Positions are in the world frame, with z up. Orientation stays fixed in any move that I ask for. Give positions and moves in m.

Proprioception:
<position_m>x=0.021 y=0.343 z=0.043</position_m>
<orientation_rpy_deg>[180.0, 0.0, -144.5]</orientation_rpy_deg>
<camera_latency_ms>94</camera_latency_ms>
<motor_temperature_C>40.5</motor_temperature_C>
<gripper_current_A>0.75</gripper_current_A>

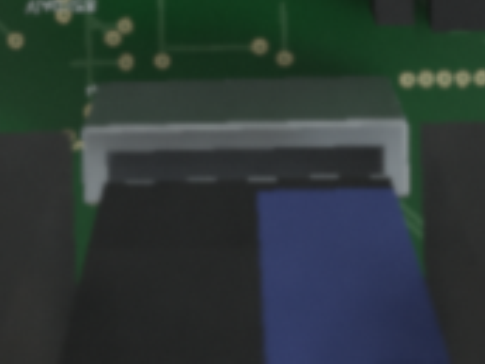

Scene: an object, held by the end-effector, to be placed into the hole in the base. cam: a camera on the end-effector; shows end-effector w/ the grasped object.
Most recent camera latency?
94 ms
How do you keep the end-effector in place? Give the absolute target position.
x=0.021 y=0.343 z=0.043
